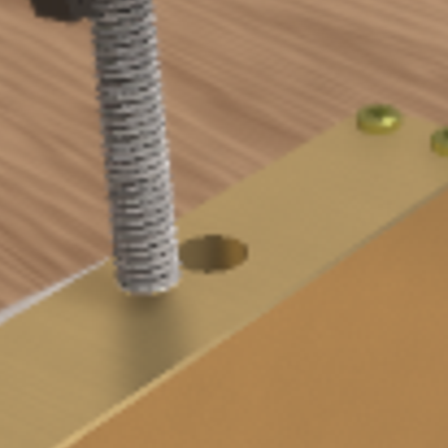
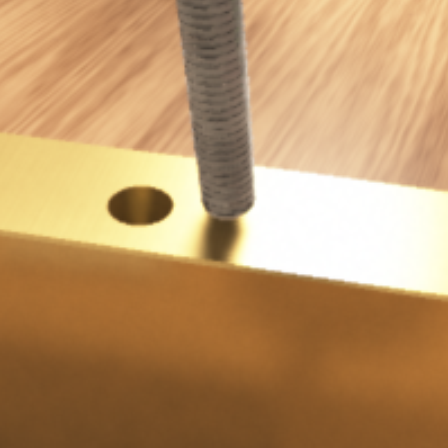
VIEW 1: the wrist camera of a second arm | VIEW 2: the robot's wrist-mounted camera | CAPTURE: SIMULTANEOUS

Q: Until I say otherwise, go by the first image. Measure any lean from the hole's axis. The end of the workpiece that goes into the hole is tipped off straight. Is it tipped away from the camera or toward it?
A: toward
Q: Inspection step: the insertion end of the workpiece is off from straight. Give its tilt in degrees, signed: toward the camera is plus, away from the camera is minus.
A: 8.4°
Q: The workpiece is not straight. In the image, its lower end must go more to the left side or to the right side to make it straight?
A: left
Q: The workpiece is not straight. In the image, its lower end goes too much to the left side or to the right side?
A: right
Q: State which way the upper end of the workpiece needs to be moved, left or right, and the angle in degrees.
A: Right, 2.2 degrees
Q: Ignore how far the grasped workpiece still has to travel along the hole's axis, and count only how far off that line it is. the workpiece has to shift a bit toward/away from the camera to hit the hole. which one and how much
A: away, 10 mm
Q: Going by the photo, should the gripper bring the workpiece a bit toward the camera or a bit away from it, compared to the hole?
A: A bit away from the camera, 10 mm.
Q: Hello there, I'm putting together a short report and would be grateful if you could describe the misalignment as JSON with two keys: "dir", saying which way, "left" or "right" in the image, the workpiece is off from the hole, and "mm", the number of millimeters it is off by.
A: {"dir": "left", "mm": 8}
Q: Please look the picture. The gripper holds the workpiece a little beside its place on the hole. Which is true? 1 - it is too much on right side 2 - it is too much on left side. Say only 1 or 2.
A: 2
